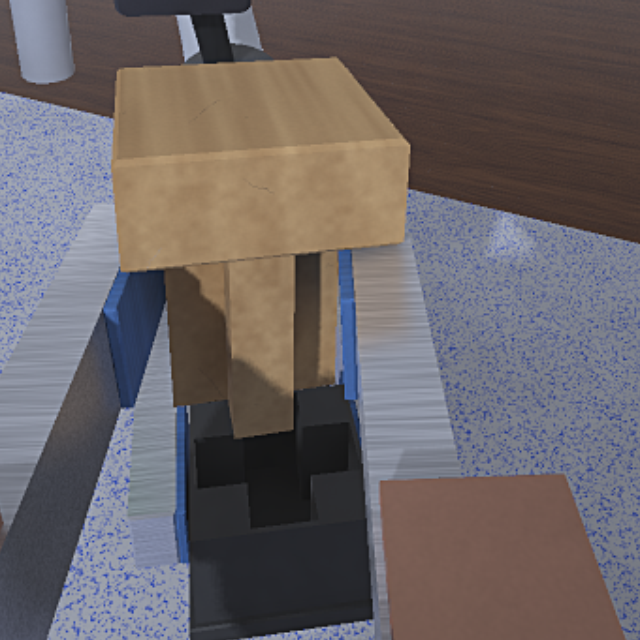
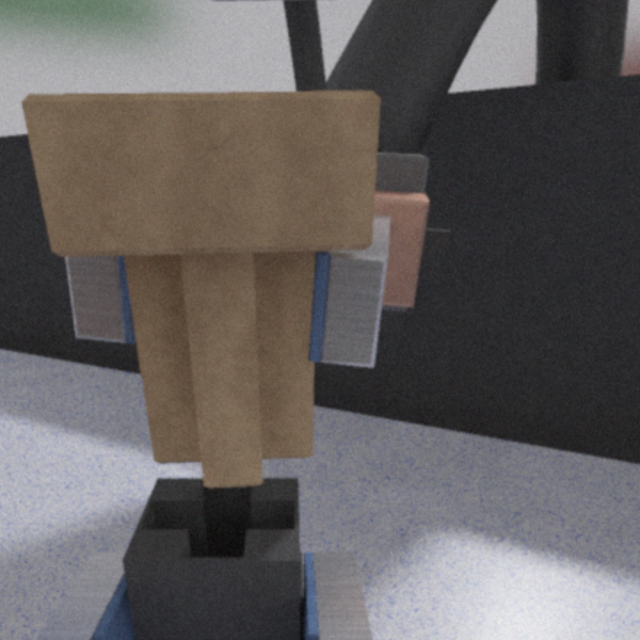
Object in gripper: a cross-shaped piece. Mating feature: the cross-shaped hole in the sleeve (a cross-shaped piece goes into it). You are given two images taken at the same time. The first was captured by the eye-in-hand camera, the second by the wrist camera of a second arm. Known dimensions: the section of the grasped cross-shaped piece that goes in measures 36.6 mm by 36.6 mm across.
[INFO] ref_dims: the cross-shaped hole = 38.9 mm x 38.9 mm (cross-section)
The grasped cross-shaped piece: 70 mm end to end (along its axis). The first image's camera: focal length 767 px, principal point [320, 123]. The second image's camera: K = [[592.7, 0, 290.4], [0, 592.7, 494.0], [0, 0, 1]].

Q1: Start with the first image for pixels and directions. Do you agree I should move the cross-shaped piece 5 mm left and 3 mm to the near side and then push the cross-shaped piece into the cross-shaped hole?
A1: No. That move goes the wrong way. Tilt the cross-shaped piece's rear end 2 degrees to the near side, pivoting on its leading end. Turn it 4 degrees clockwise, as seen from its rear end. Move the cross-shaped piece 5 mm right and 3 mm to the near side. Then push it straight in.
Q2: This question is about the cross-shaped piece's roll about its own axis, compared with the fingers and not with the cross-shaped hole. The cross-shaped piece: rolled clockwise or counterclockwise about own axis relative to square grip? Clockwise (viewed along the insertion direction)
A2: Counterclockwise
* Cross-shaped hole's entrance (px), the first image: [275, 453]
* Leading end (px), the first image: [252, 380]
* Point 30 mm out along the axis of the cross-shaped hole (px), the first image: [274, 355]
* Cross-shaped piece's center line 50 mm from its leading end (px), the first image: [248, 189]
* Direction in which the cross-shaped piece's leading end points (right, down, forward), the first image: [-0.02, 0.93, 0.38]
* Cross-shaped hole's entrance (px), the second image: [220, 514]
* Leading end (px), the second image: [234, 450]
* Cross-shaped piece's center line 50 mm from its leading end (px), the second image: [219, 224]
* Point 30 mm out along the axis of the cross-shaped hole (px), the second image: [213, 406]
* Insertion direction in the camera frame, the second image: [0.00, 0.87, 0.49]
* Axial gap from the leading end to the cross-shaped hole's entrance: 20 mm
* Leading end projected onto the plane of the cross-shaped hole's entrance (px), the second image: [238, 521]
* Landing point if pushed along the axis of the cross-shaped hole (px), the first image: [254, 444]
